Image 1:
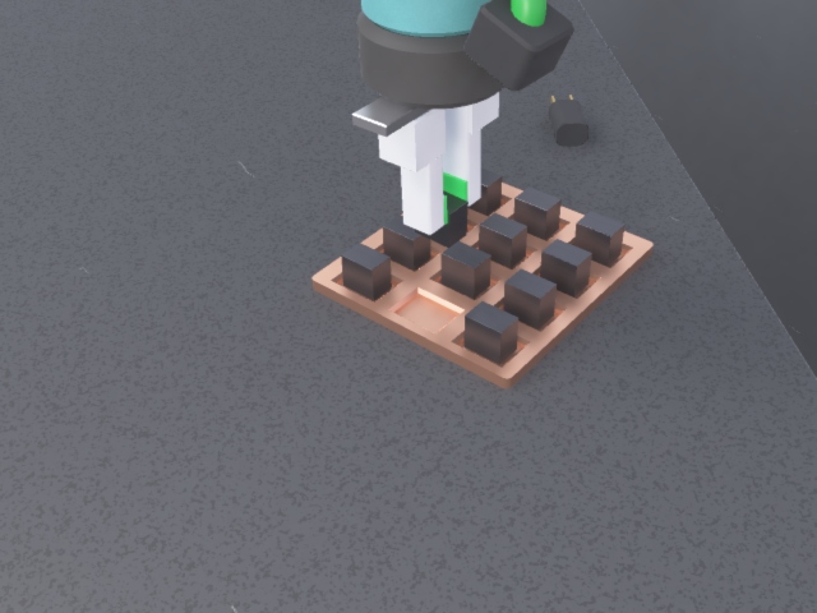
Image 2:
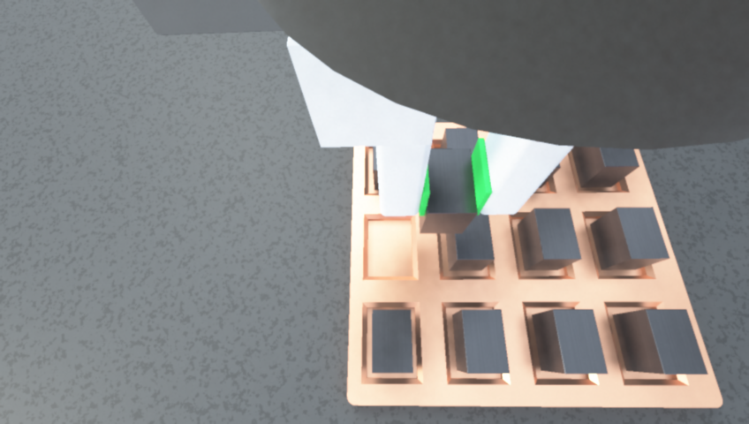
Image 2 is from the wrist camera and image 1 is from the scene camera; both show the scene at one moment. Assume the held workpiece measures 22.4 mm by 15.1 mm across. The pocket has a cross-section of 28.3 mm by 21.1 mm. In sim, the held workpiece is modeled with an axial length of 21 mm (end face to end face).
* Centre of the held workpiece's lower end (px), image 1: (440, 234)
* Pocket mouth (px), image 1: (426, 309)
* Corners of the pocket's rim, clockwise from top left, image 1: (393, 309), (418, 290), (459, 310), (435, 330)
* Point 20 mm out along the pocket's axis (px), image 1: (426, 280)
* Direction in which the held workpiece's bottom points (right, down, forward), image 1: [-0.01, 0.78, 0.63]
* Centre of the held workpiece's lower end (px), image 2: (438, 204)
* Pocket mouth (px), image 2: (389, 245)
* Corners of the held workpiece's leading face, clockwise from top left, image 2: (416, 177), (456, 177), (461, 233), (419, 233)
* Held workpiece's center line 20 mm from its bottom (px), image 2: (448, 181)
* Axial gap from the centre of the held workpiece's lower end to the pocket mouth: 37.5 mm
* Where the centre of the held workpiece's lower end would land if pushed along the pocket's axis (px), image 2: (427, 236)
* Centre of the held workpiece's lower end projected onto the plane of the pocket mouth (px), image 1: (440, 290)
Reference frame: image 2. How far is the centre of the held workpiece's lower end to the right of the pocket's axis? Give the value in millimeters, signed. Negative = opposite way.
16.4
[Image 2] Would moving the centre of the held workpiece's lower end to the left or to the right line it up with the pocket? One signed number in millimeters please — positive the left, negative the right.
16.4
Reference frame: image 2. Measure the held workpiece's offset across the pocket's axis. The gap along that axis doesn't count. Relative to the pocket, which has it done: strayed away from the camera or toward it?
away
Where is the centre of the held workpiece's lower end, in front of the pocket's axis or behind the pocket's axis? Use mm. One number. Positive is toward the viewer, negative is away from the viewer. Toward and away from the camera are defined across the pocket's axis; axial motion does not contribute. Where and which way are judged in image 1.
-16.7
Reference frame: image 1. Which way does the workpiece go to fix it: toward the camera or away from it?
Toward the camera, 16.7 mm.
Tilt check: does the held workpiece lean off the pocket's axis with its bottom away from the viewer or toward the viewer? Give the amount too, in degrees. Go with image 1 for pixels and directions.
0°
